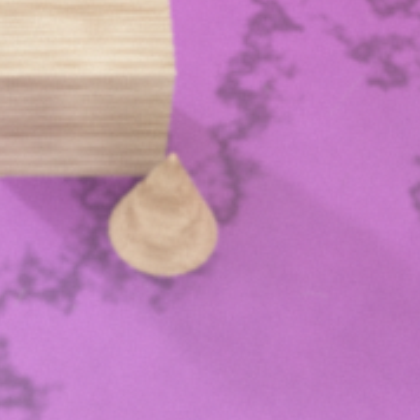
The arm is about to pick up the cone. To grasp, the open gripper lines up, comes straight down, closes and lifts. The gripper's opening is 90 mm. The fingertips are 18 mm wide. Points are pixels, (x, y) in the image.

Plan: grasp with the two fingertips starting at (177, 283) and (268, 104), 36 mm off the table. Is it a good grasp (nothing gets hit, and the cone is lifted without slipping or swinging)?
No
